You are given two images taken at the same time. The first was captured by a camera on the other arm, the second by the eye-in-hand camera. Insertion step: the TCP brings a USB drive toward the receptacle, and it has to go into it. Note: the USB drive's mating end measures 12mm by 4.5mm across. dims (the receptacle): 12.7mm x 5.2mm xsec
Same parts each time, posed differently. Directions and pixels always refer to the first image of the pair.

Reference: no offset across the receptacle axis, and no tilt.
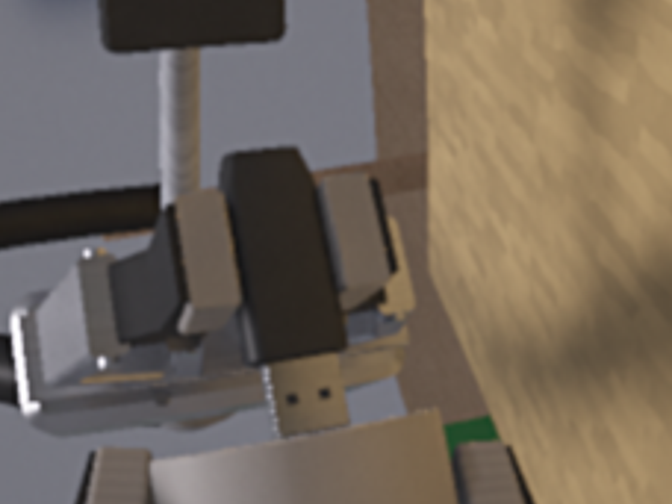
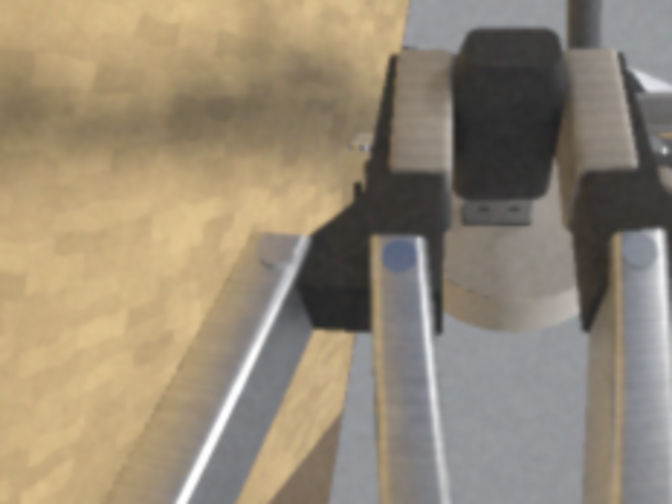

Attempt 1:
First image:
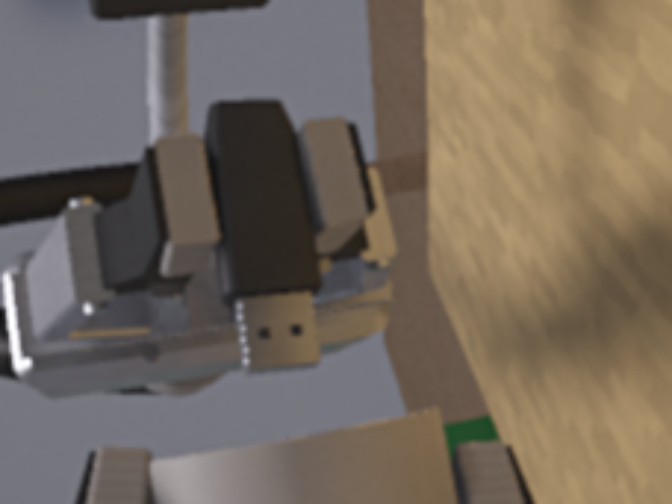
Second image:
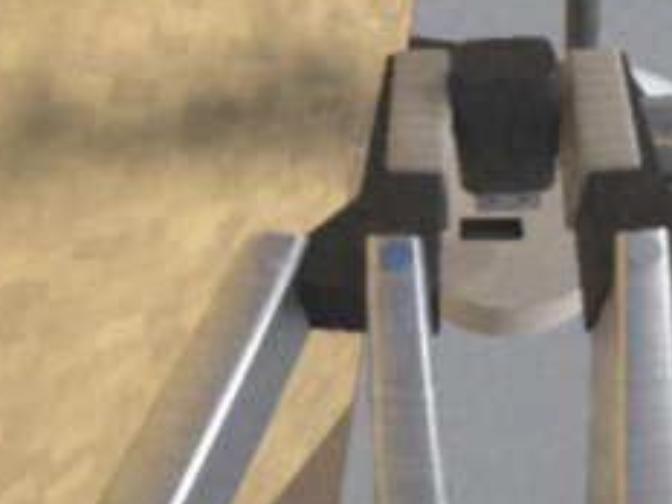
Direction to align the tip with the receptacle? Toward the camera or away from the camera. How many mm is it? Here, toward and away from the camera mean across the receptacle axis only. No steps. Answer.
away, 1 mm
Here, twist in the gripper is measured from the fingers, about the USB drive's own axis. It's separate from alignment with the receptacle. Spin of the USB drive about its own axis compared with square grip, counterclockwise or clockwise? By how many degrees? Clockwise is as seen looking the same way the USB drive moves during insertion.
0 degrees
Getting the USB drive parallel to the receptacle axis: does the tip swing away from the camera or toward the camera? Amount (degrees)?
away, 5 degrees
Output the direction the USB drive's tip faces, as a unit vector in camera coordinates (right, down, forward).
[0.13, 0.92, -0.38]
